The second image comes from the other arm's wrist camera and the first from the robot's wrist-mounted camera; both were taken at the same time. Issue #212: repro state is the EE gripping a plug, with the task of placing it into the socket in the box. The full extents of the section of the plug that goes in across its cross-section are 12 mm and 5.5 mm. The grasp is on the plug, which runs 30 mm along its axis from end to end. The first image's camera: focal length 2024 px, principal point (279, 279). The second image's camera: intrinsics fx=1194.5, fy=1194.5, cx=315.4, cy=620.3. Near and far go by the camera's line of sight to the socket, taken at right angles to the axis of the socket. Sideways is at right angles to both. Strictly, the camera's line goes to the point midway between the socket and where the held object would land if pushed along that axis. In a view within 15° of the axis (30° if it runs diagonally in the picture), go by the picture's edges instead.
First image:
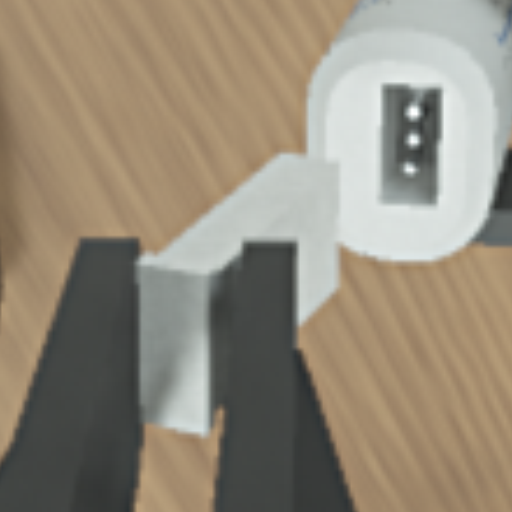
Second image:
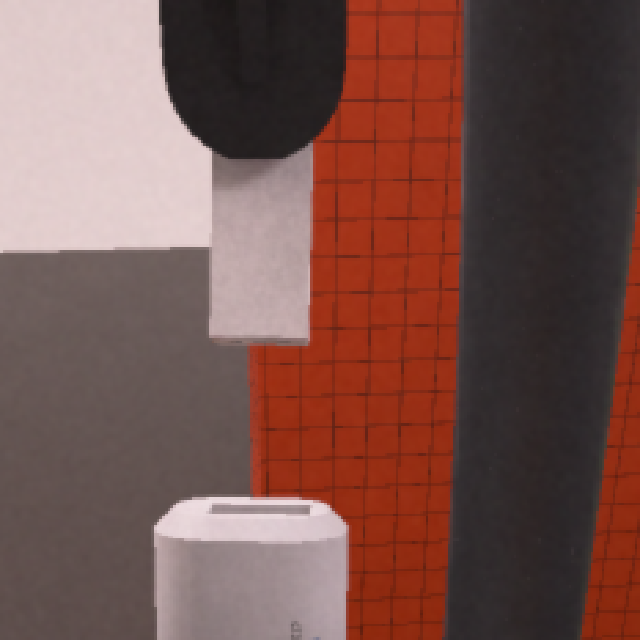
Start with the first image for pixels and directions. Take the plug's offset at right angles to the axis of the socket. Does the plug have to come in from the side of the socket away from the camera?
Yes
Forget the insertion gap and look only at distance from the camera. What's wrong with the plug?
Too far from the camera.
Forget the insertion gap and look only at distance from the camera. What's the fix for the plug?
Move it toward the camera.
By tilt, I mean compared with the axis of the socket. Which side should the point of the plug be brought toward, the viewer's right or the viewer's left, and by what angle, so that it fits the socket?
The viewer's left, 10°
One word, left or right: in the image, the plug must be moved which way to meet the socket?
right
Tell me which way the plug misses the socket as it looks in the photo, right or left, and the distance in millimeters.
Left, 5.5 millimeters
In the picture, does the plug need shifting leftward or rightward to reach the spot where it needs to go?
It needs shifting rightward.
